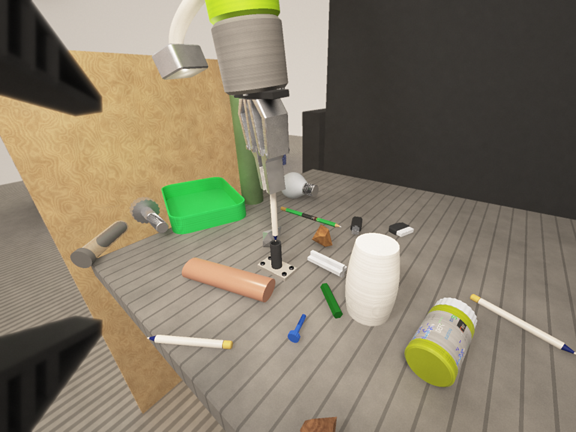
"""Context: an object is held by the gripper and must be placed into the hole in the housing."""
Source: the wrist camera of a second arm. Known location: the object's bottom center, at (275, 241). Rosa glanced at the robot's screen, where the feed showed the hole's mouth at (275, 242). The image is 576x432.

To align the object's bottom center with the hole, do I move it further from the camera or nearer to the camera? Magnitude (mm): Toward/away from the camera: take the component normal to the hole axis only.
Unclear from this view: probably between 7 mm nearer and 4 mm further. A closer look or another angle would help.
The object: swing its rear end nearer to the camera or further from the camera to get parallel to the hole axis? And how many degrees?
0 degrees
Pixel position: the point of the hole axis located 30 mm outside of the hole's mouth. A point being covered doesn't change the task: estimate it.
(274, 222)
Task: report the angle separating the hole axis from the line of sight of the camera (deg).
58
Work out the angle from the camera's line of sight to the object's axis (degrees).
58
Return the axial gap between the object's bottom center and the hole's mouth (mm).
1
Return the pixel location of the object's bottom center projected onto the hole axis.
(275, 241)
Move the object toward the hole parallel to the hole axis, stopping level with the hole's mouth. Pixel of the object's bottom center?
(275, 242)
